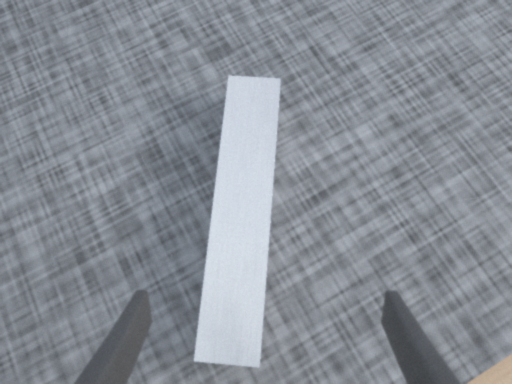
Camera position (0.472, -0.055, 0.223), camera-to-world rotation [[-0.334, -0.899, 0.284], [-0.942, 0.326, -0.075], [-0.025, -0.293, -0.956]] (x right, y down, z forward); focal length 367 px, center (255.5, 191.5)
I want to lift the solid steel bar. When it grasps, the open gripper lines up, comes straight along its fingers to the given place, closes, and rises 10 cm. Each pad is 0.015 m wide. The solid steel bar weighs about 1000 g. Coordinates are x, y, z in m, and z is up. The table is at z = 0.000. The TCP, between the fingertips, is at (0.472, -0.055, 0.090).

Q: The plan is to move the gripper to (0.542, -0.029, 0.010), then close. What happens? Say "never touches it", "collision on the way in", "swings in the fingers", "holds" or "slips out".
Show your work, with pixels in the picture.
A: Open fingertips: (118, 206) and (252, 205)
Their height above the table: 0.010 m
Way in: a finger hits the solid steel bar at (257, 234).
Answer: collision on the way in

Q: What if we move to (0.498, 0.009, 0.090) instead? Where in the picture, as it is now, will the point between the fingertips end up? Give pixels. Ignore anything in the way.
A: (70, 295)

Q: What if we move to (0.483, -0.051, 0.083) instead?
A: (245, 278)

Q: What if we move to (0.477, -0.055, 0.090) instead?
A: (259, 290)

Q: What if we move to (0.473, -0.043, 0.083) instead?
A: (232, 313)

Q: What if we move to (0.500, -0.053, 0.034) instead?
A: (242, 253)

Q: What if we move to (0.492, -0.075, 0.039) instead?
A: (288, 252)

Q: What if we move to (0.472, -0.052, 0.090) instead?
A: (257, 310)
